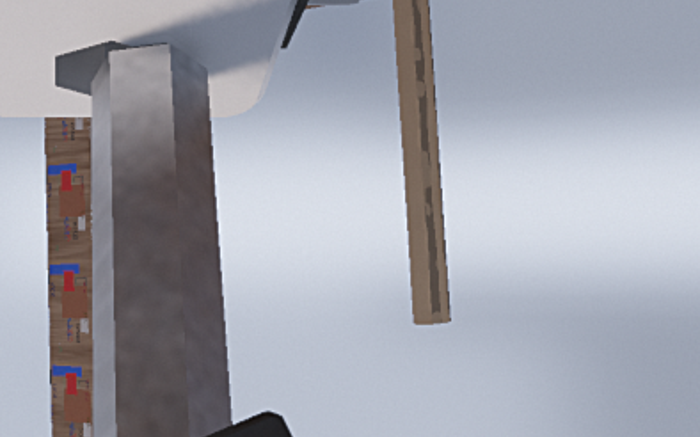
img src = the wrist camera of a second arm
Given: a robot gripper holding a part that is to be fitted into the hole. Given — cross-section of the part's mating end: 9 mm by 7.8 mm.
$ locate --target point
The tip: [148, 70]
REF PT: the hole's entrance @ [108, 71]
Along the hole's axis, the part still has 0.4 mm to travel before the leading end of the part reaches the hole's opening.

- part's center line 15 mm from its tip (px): [155, 248]
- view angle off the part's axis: 56°
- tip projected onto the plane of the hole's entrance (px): [148, 65]

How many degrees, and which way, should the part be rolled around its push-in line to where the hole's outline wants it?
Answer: 16° counterclockwise.

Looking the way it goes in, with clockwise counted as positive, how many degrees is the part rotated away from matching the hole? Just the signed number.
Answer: +16

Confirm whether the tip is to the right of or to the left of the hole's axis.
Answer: right

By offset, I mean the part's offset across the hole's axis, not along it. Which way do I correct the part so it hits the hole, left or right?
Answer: left

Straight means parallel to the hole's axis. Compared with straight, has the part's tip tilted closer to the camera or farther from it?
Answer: Farther from the camera.

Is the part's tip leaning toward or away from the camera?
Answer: It's leaning away from the camera.
